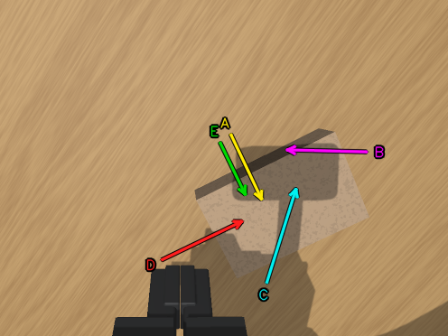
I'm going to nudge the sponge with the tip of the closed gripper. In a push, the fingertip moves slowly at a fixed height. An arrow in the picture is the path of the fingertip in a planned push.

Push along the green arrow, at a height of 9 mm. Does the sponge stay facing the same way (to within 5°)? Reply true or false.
false
